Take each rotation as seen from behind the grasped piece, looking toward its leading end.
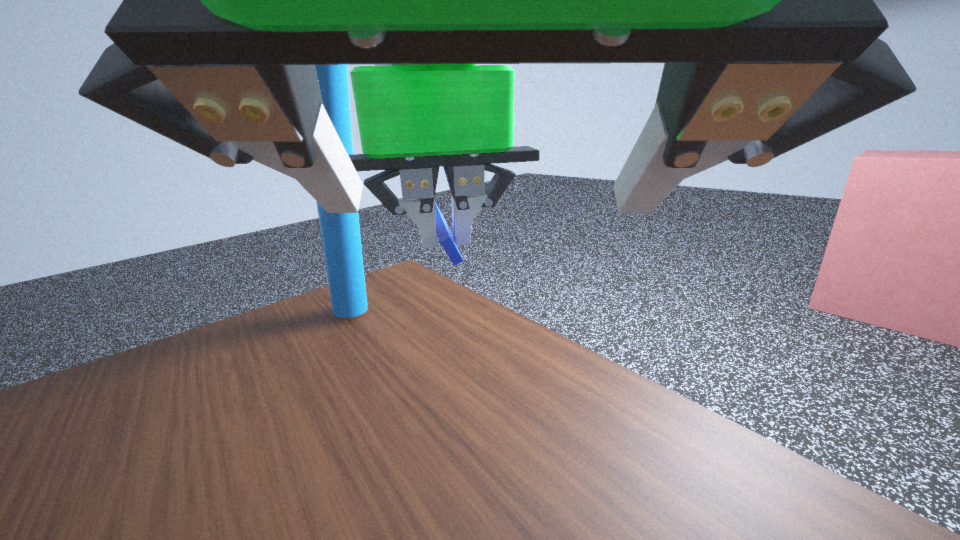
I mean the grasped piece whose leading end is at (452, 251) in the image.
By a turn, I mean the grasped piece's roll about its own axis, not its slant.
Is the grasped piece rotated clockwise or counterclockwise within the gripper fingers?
clockwise
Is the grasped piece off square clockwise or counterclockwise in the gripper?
clockwise
